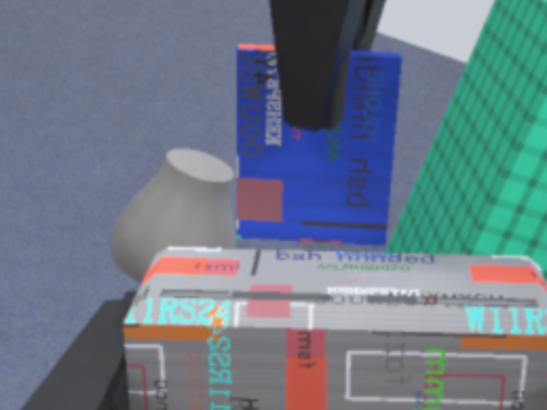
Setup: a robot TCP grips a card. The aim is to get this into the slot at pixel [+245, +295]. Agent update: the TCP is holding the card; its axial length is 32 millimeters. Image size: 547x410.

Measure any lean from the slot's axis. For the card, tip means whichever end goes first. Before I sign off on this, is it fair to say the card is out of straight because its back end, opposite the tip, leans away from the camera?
No

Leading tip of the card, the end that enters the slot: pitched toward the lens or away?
Away

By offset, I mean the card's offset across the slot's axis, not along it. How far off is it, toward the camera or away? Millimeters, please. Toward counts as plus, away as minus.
-17.9 mm

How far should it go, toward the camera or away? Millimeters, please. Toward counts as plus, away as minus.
+17.9 mm

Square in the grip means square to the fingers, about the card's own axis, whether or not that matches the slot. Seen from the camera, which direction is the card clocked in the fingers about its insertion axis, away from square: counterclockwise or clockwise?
counterclockwise

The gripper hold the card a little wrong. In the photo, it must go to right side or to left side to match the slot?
Left side

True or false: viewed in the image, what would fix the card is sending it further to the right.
False
